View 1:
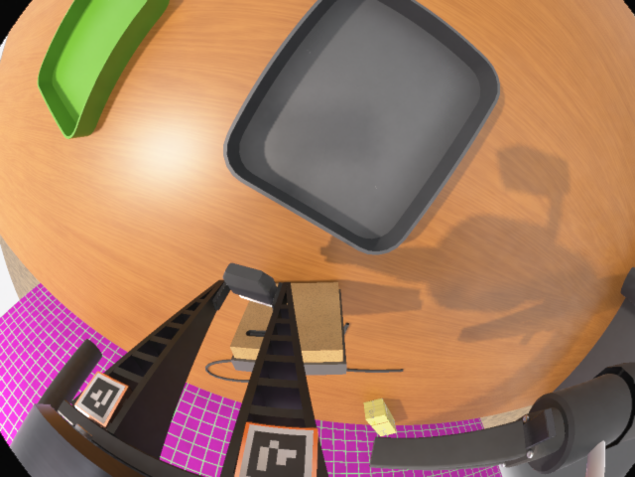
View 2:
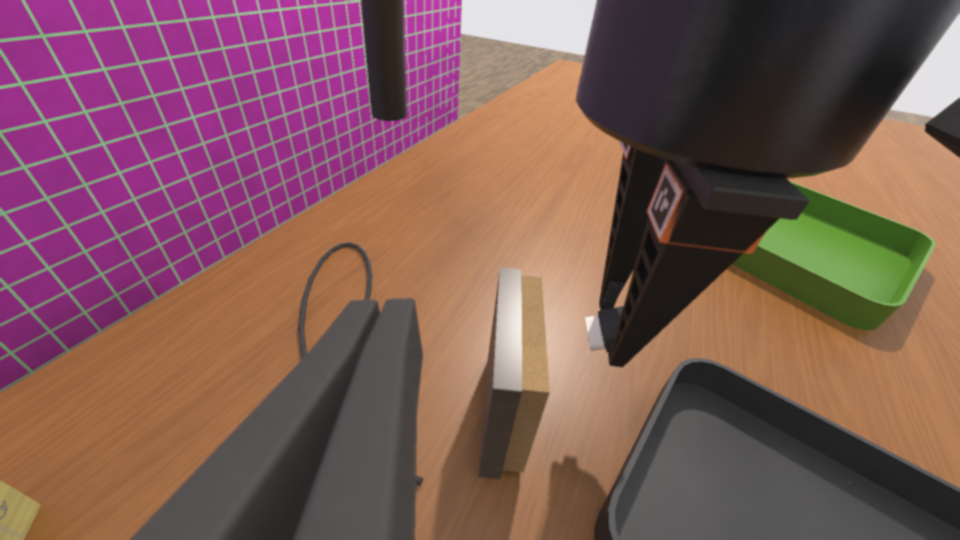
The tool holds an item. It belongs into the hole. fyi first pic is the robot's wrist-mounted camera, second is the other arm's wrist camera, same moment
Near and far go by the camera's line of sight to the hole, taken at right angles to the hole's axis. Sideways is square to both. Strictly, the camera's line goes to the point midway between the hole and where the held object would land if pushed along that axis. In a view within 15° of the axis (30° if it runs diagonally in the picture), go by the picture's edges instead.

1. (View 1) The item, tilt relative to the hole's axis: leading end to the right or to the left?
Right
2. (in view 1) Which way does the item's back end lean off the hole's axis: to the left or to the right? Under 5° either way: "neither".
Left
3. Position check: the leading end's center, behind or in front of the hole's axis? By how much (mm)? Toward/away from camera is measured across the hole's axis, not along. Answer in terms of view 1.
Behind, 3.3 mm
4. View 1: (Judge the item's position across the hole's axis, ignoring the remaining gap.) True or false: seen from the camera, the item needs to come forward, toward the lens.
True
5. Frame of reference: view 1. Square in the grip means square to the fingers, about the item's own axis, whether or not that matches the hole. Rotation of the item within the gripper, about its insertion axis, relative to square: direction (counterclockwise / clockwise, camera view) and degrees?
clockwise, 15°
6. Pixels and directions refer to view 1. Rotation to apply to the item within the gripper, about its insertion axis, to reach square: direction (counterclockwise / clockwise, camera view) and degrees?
counterclockwise, 15°
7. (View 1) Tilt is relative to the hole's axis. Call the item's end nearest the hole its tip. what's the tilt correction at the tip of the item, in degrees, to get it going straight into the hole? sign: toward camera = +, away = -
+23°
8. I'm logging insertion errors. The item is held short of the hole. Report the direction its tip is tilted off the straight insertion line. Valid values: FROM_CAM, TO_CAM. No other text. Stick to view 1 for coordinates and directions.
FROM_CAM
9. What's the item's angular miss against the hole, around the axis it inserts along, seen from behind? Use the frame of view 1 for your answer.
16 degrees clockwise
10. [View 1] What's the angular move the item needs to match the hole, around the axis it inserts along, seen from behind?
16 degrees counterclockwise
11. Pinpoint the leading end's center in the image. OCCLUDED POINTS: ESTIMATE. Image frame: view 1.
(258, 298)
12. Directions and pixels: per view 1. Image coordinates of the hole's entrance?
(265, 333)
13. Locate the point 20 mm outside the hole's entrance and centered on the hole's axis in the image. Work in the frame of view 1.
(258, 308)
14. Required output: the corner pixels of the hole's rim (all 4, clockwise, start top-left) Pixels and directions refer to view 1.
(247, 329), (286, 331), (285, 337), (244, 335)
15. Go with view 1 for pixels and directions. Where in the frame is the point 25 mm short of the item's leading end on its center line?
(244, 273)
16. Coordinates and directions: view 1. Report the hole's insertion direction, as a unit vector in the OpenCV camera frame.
[0.04, 0.92, 0.39]
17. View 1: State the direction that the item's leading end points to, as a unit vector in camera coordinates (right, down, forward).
[0.04, 0.67, 0.74]
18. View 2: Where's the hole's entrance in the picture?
(539, 323)
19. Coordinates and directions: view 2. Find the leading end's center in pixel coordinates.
(587, 333)
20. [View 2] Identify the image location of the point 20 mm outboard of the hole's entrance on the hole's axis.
(580, 328)
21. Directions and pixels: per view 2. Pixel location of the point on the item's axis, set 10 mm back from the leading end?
(609, 329)
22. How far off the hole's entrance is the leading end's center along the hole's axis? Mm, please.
24.4 mm
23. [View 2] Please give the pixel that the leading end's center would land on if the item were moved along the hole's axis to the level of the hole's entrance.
(537, 328)
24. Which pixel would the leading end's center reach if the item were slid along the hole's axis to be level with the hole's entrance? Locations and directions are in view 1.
(266, 329)
